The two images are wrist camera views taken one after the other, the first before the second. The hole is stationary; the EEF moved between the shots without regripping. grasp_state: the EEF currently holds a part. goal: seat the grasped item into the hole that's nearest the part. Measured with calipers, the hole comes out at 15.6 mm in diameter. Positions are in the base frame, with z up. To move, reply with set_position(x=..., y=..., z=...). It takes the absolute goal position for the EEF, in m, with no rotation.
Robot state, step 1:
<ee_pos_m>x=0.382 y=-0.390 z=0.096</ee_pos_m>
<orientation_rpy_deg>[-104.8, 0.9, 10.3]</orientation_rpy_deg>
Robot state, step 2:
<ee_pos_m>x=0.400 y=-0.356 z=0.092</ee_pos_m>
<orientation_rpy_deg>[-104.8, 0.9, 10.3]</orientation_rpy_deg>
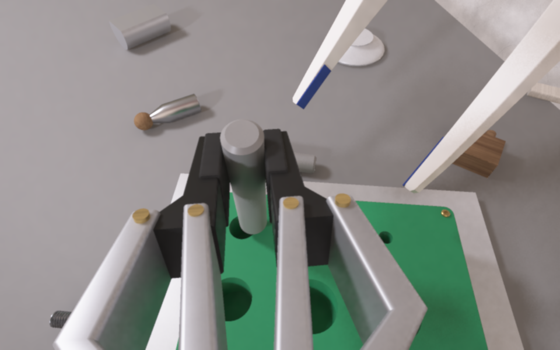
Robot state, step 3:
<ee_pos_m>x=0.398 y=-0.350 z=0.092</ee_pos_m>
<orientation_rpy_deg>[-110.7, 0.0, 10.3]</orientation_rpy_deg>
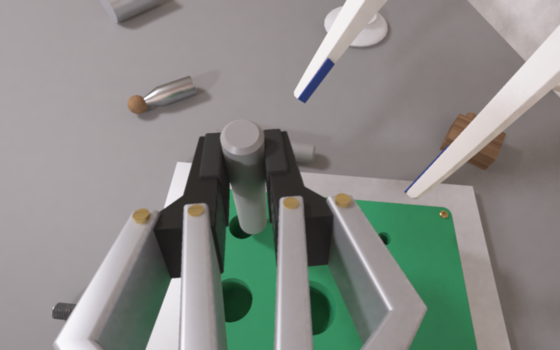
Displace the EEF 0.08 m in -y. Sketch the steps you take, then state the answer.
Now at x=0.398 y=-0.350 z=0.092
Move by x=0.000 y=-0.080 z=0.000
x: 0.398 + 0.000 = 0.398
y: -0.350 - 0.080 = -0.430
z: 0.092 + 0.000 = 0.092
Final answer: set_position(x=0.398, y=-0.430, z=0.092)
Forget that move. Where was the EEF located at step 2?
x=0.400 y=-0.356 z=0.092
